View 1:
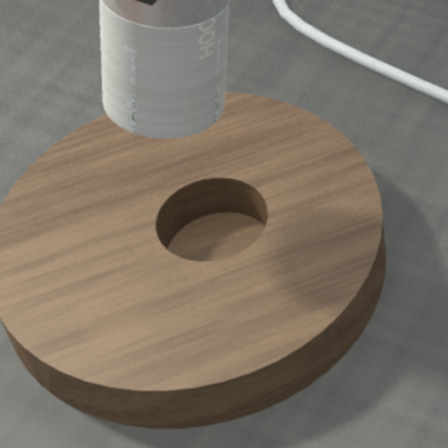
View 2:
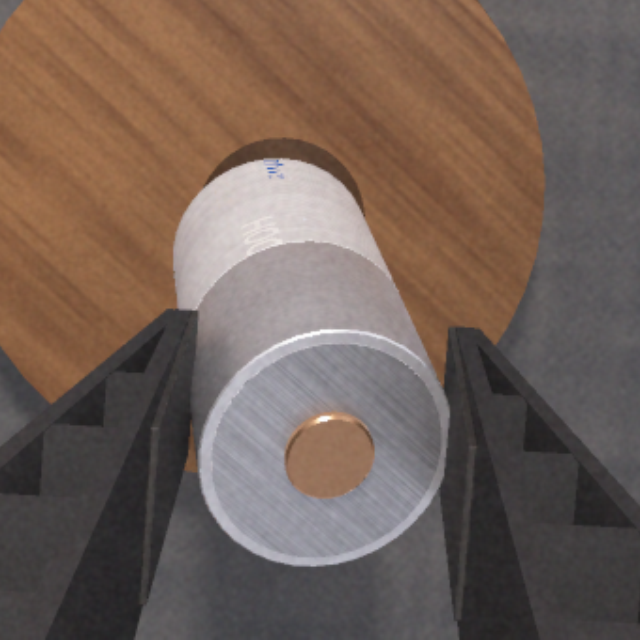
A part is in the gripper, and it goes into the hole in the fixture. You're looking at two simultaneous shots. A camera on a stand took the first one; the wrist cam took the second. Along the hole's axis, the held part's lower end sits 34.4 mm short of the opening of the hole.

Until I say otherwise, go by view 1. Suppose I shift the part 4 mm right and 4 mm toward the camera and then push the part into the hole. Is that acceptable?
No. Tilt the part's tail end 11.8 degrees left and 3.7 degrees toward the camera, pivoting on its tip. Then make that move, and push it straight in.
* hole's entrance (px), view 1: (211, 218)
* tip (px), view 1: (164, 102)
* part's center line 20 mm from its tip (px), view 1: (164, 24)
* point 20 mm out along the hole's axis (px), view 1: (197, 158)
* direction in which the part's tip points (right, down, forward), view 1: [-0.12, 0.72, 0.68]
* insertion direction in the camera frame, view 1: [0.06, 0.64, 0.76]
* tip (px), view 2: (271, 250)
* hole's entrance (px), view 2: (280, 220)
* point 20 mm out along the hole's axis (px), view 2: (272, 259)
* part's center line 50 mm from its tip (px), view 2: (328, 451)
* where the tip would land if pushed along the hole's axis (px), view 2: (285, 185)
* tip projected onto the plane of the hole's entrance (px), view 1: (192, 210)
